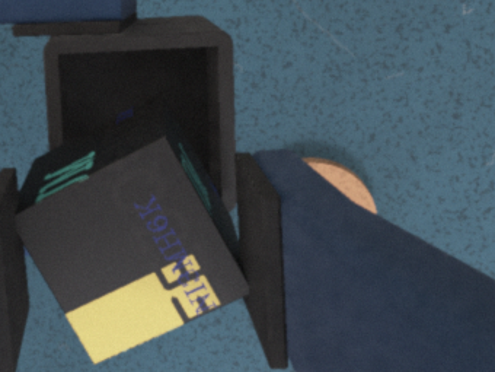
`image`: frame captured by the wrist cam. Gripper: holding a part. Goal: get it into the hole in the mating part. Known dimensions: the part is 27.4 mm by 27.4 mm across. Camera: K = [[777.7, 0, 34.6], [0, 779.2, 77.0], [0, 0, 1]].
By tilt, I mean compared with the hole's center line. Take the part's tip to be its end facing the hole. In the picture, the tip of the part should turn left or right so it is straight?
left

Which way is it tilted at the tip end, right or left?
right

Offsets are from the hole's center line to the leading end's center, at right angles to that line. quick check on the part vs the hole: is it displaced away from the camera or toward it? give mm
away from the camera, 10.4 mm

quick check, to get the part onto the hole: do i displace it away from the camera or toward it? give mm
toward the camera, 10.4 mm

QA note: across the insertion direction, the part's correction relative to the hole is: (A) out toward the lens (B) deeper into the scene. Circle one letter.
A

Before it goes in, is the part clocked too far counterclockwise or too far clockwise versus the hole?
counterclockwise

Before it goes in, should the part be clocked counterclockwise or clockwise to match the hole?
clockwise

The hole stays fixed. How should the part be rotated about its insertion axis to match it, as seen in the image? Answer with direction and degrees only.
clockwise 26 degrees

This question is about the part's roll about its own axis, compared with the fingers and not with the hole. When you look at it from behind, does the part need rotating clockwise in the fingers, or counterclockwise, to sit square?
clockwise

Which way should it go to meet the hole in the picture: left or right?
Right

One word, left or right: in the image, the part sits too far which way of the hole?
left
